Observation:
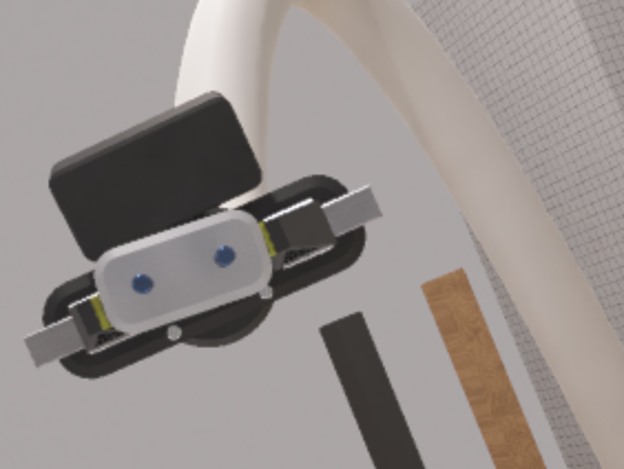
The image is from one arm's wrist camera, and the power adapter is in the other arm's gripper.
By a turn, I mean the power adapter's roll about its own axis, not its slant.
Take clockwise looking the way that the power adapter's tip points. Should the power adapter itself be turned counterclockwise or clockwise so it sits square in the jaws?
clockwise
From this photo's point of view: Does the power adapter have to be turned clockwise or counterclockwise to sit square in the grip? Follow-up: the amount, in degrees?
counterclockwise, 5°
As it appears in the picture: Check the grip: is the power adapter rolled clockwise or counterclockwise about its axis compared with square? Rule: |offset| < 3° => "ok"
clockwise
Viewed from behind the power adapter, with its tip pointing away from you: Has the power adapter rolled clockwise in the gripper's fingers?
no
